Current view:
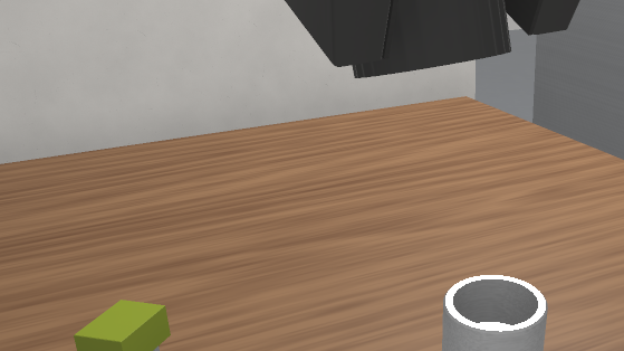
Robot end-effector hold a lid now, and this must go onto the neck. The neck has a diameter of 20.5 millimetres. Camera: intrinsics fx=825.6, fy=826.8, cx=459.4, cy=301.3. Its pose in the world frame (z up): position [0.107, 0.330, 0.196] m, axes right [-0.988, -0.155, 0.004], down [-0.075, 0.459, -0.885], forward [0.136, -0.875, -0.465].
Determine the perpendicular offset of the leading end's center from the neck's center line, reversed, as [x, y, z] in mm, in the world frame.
[-12.6, -1.7, -0.4]
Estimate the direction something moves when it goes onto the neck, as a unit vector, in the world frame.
[0.04, -0.10, -0.99]
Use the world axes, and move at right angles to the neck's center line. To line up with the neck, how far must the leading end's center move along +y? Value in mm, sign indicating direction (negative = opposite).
-1.7
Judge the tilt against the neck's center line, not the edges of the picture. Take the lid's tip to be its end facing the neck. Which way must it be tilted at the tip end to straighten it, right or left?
left
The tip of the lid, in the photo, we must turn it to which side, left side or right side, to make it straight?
left
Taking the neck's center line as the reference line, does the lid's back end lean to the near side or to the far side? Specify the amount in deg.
Far side, 16°
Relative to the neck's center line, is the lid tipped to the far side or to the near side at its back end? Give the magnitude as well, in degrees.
Far side, 16°
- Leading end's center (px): [432, 64]
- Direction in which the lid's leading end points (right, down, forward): [0.16, 0.94, 0.31]
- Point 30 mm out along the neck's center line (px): [504, 158]
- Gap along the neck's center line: 46.1 mm
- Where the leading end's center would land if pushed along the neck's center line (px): [430, 299]
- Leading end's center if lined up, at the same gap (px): [510, 67]
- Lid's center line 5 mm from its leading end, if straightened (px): [433, 33]
